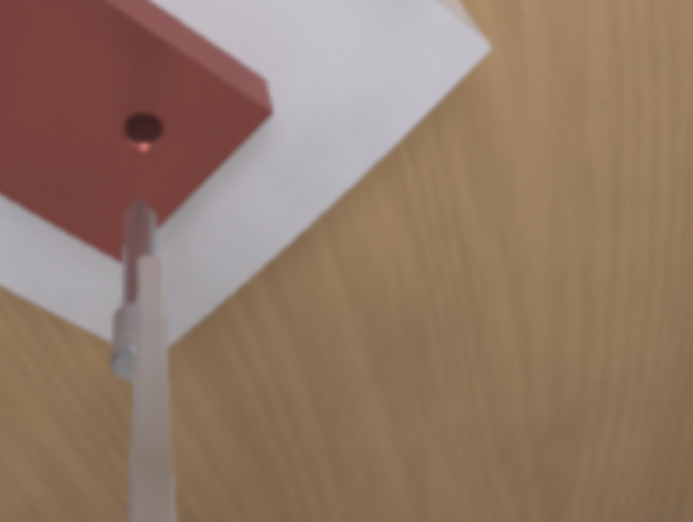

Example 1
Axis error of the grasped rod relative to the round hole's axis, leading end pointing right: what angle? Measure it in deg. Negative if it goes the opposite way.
0
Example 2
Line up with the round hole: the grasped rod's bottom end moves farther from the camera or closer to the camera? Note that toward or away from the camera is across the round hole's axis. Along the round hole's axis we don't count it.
Closer
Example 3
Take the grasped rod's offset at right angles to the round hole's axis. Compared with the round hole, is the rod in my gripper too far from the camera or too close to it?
It's too far from the camera.
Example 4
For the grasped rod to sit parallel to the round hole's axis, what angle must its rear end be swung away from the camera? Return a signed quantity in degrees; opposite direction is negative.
0
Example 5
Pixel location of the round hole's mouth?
[143, 130]
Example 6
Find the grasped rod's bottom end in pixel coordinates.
[139, 205]
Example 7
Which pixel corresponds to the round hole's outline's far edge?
[143, 146]
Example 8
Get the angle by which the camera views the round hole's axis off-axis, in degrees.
35 deg
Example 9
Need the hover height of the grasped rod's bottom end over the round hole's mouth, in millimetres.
15.8 mm
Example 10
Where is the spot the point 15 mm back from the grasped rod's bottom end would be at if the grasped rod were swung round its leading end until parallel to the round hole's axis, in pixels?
[139, 255]
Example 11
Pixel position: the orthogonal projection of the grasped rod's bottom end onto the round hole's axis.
[143, 175]
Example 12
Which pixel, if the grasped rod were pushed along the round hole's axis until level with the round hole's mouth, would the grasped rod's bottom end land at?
[140, 159]
